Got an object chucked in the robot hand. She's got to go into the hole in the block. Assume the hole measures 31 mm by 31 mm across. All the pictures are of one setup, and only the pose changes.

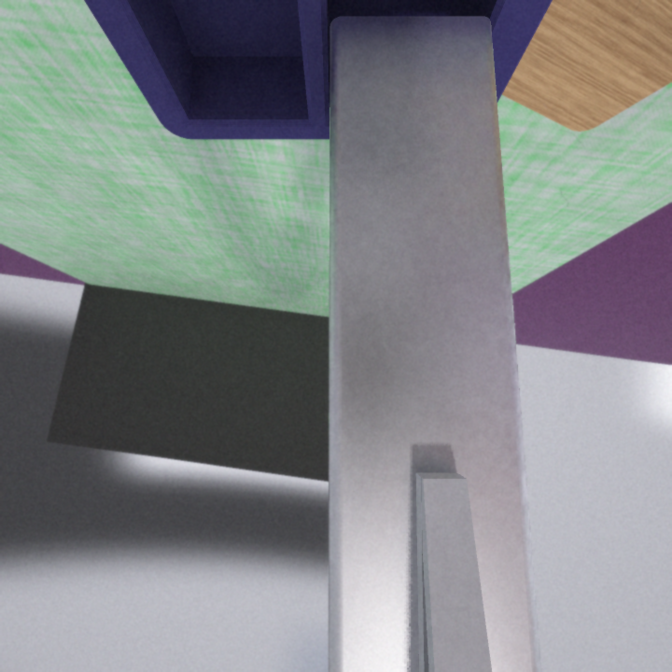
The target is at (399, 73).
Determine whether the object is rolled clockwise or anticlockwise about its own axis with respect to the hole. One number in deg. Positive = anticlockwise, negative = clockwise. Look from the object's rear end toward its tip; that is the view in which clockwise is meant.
0.0
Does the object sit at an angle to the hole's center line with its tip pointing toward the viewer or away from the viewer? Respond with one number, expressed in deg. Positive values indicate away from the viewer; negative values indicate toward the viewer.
0.0
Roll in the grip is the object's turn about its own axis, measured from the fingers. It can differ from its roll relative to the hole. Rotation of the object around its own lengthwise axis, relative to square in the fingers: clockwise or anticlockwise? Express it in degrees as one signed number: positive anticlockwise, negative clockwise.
0.0
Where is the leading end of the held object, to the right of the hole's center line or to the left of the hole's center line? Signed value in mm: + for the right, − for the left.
0
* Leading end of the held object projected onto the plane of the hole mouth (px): (399, 73)

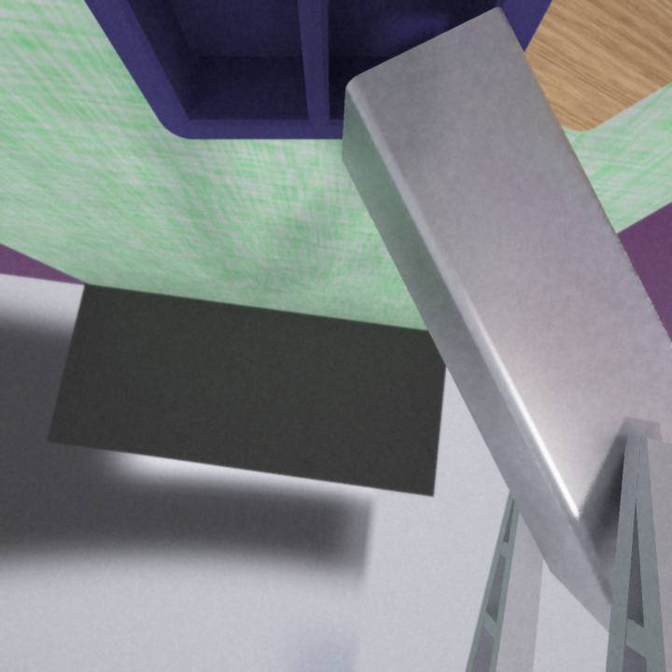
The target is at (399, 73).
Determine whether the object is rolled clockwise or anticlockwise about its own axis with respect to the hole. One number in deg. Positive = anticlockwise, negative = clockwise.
+1.3
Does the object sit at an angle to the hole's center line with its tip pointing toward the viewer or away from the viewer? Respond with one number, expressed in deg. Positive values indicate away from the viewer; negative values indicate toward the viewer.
-14.7
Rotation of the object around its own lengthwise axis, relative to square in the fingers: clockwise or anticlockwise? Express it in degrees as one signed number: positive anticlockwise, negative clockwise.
+5.0
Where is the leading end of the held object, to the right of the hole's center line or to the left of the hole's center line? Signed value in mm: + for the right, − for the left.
+2
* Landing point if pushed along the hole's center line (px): (407, 56)

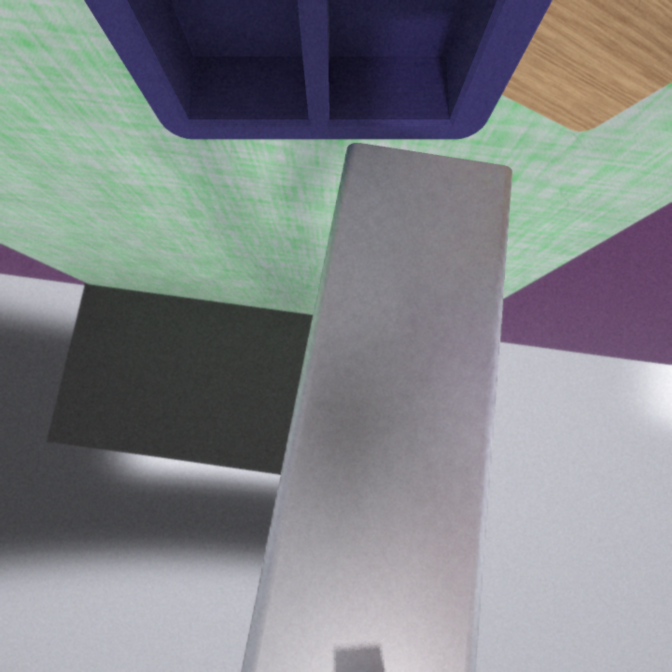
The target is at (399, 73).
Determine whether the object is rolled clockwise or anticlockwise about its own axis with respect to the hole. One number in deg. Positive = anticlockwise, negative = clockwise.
0.0
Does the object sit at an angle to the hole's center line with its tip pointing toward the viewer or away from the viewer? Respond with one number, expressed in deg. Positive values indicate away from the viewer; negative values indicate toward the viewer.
+7.0
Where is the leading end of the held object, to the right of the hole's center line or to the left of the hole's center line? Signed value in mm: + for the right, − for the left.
+2
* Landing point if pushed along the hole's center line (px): (409, 80)

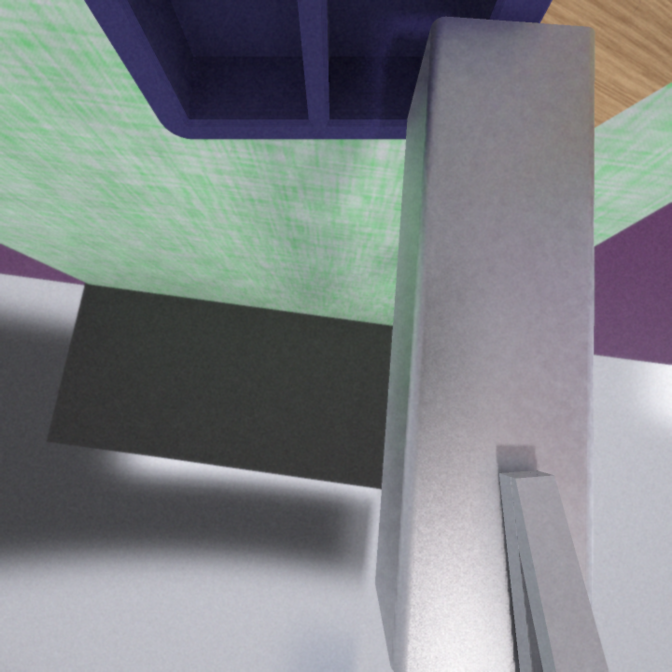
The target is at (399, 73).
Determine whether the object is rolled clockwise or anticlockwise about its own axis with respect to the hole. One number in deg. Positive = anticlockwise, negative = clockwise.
+0.2
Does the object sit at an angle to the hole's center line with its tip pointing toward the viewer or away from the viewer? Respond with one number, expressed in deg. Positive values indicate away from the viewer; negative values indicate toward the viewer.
-0.8
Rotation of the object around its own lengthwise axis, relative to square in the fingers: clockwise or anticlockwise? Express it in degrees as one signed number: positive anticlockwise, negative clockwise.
+5.3
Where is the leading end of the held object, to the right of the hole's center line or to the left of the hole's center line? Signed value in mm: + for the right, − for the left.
+18
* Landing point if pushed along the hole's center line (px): (485, 73)

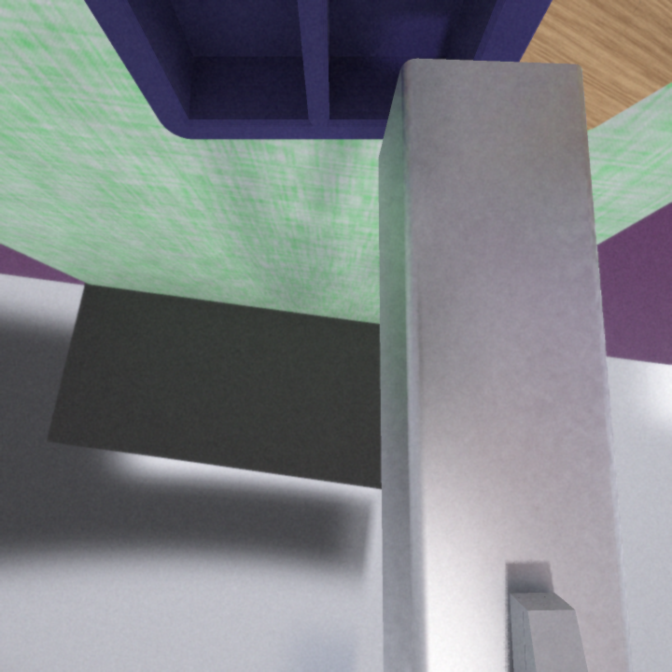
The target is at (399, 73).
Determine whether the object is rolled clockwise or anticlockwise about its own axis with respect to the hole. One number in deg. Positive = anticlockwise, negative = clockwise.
-2.1
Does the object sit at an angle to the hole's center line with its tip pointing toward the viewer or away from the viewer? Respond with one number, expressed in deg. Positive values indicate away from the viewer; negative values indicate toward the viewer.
-2.2
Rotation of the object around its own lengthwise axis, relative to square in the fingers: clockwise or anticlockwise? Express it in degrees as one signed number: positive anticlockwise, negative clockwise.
0.0
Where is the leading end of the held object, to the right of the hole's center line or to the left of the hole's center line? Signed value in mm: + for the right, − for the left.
+12
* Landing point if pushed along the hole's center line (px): (458, 48)

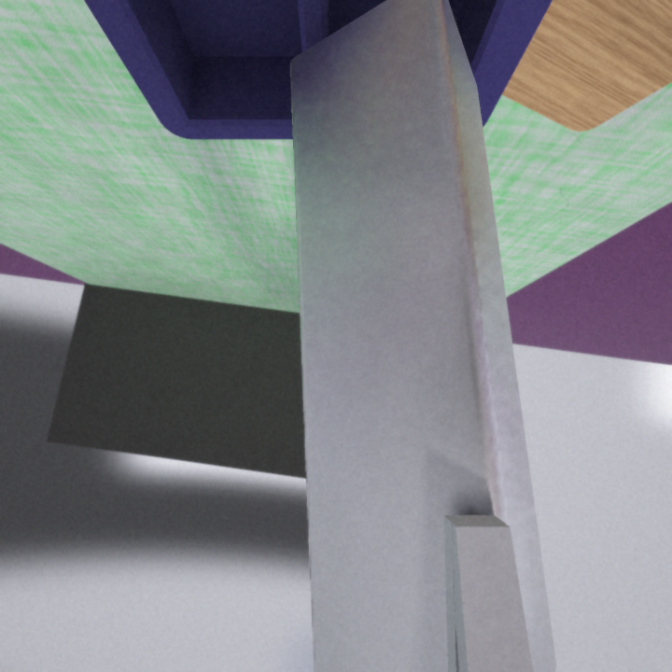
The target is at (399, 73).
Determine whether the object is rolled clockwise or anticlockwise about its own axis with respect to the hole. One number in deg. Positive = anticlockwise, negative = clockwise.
+31.4
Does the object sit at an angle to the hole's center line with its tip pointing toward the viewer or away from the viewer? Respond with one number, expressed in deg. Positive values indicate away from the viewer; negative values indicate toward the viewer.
+0.1
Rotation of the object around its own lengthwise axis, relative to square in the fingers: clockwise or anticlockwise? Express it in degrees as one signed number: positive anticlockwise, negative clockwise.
+31.4
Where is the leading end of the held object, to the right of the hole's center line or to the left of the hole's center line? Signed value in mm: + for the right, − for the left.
-2
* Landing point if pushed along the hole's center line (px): (387, 55)

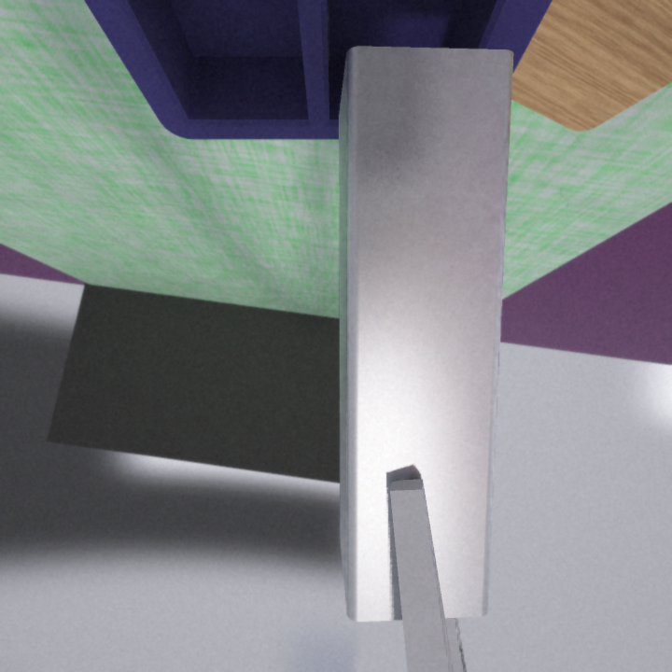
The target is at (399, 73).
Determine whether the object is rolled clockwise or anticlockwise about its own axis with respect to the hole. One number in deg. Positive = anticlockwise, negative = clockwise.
-2.6
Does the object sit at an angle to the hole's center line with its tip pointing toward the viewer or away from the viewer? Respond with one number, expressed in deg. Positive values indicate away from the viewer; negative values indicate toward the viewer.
-16.4
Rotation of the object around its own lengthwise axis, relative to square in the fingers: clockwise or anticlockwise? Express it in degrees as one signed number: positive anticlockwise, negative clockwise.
-15.6
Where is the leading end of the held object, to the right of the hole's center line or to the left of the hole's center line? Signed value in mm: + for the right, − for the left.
+3
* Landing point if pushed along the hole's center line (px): (412, 64)

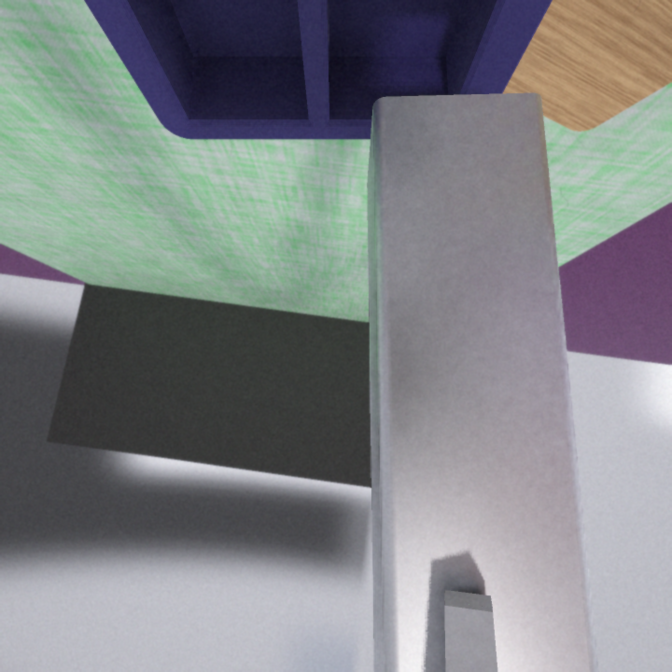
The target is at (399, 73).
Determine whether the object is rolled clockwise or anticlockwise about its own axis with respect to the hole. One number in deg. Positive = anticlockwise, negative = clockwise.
+2.0
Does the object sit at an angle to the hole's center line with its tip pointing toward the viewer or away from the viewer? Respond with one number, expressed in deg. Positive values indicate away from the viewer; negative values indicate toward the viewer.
0.0
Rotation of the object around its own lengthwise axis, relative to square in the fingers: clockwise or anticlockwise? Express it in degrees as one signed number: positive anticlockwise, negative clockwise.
-15.0
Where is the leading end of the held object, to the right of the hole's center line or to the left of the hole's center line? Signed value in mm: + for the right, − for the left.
+8
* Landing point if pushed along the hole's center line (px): (436, 74)
